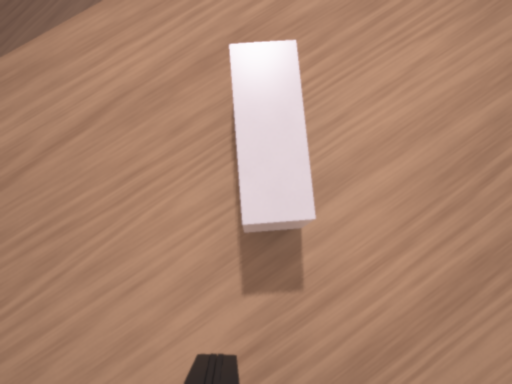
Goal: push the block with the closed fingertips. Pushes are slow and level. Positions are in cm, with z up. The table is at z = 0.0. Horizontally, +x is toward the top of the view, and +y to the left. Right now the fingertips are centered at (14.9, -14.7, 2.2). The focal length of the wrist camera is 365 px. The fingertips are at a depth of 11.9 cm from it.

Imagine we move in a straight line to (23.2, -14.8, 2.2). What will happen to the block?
It slides along with almost no turn.

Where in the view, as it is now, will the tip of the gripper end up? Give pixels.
(224, 119)

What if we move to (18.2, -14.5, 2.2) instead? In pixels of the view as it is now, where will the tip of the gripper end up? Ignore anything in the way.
(212, 259)

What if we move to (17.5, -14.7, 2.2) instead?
(218, 278)

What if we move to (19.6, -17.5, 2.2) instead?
(300, 218)
